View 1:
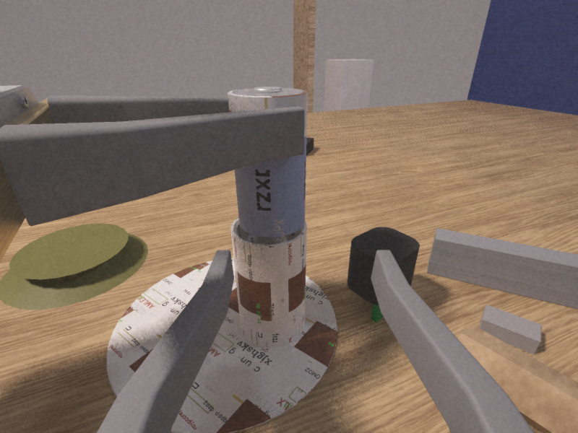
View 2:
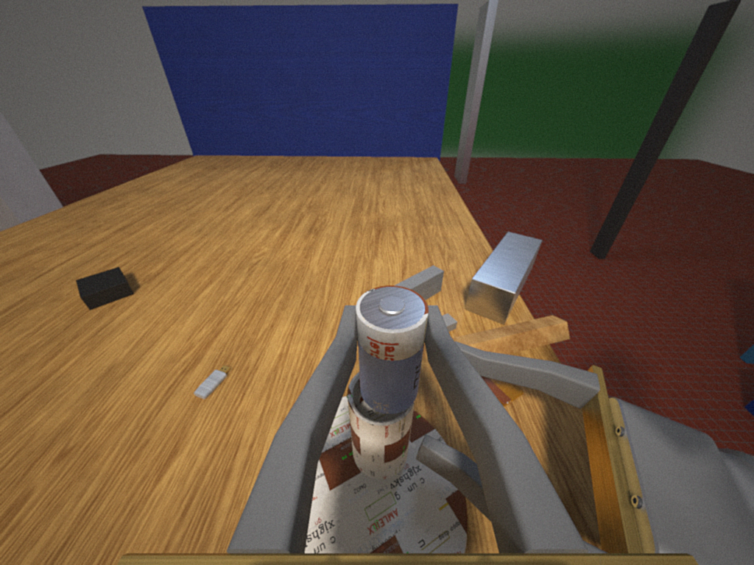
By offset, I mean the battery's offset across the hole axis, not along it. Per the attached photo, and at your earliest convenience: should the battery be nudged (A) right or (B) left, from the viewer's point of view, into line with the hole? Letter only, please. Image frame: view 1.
B
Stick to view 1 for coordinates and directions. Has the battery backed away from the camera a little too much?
No
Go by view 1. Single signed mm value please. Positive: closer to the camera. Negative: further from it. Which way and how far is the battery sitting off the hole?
4.2
